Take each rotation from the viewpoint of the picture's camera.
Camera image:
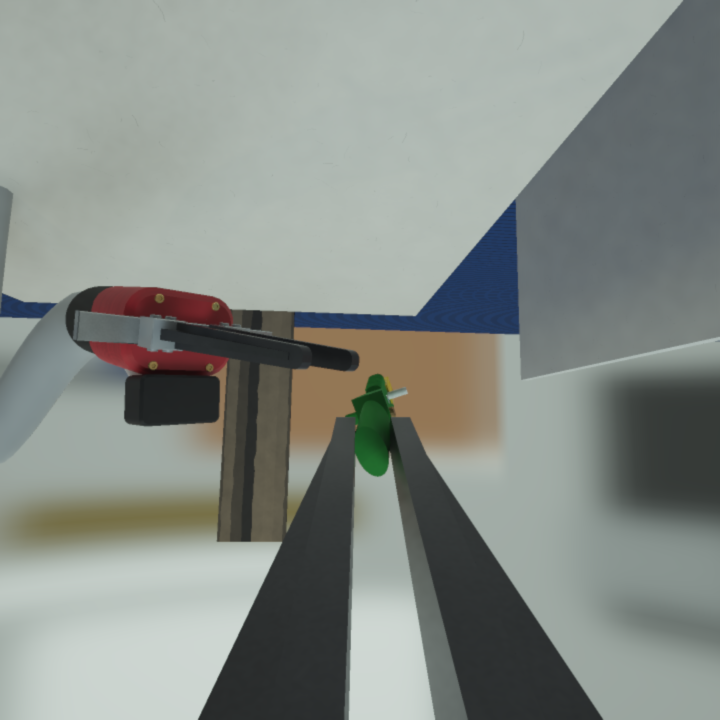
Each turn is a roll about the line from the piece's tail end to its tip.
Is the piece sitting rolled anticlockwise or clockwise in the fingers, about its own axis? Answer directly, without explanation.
Anticlockwise
